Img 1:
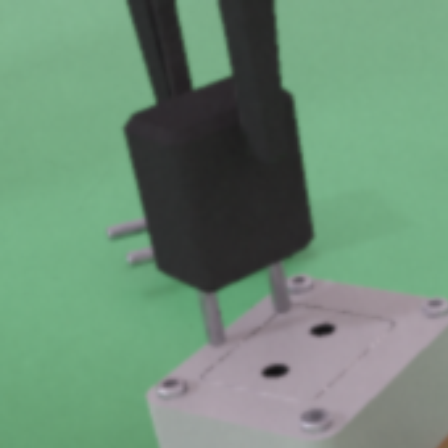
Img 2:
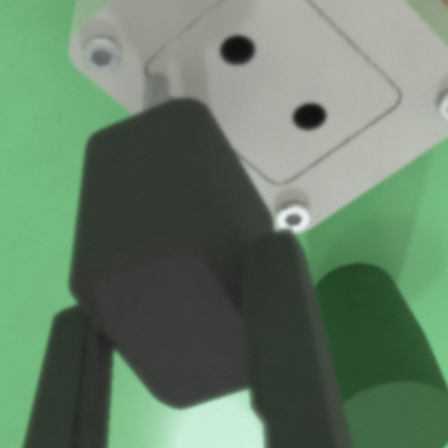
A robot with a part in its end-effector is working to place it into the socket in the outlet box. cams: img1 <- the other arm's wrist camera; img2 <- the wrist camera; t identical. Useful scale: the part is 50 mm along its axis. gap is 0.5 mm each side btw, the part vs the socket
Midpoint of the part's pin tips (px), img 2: (181, 122)
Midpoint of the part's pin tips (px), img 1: (250, 326)
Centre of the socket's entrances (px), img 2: (274, 84)

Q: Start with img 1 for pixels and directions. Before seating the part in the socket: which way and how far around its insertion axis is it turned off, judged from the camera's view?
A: clockwise 17°

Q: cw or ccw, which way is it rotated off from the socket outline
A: cw
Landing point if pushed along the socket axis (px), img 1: (250, 326)
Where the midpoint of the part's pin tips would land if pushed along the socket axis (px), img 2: (181, 121)

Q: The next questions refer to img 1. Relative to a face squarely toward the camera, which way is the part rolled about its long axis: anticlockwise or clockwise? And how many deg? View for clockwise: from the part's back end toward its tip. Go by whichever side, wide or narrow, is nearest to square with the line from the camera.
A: Anticlockwise, 33°
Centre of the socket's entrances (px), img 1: (299, 350)

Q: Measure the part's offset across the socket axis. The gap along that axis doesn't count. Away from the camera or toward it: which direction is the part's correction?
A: Toward the camera.

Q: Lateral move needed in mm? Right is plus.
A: 9.8 mm

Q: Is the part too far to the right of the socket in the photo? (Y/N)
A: N
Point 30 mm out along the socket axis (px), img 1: (277, 218)
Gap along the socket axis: 0.2 mm
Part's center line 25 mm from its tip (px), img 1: (230, 220)
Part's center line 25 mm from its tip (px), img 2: (182, 215)
